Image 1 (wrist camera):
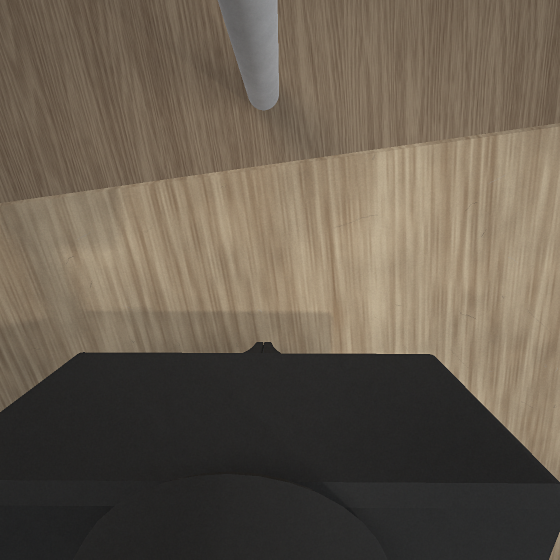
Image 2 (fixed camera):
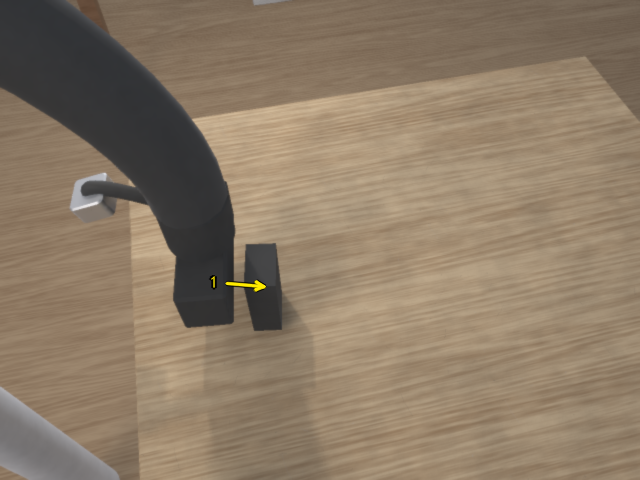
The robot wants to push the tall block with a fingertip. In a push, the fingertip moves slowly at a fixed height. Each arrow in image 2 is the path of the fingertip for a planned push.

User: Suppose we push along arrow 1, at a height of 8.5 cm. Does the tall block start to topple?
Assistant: Yes
